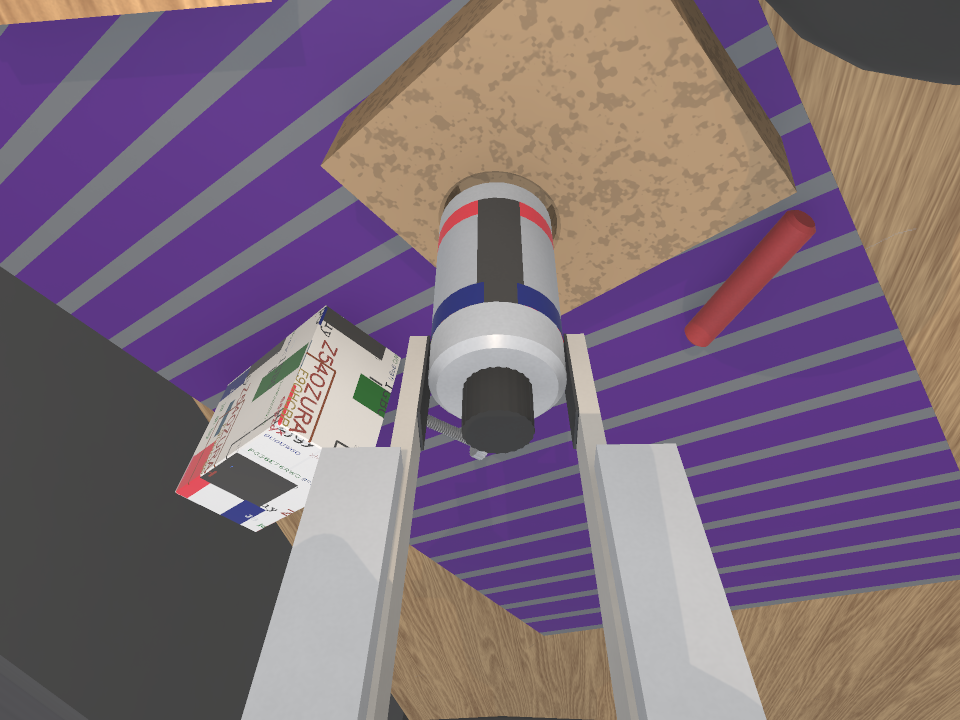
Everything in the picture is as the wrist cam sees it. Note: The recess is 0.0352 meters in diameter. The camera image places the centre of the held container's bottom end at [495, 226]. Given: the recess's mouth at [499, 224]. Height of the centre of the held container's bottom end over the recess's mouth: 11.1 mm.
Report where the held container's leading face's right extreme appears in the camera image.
[542, 232]
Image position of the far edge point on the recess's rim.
[490, 267]
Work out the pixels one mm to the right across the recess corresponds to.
3.3
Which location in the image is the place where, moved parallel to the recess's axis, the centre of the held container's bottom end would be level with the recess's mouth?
[499, 203]
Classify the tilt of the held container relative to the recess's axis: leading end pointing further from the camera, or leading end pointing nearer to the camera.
Further
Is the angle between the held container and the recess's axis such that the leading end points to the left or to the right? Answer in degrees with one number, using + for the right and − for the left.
-7
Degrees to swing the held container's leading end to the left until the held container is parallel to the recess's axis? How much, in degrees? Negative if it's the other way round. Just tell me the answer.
-7
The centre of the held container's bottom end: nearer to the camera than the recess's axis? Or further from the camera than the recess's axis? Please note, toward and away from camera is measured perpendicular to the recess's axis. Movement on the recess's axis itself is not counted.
Nearer
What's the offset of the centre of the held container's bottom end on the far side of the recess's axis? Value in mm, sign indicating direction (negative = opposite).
-7.8
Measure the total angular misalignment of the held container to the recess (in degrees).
7
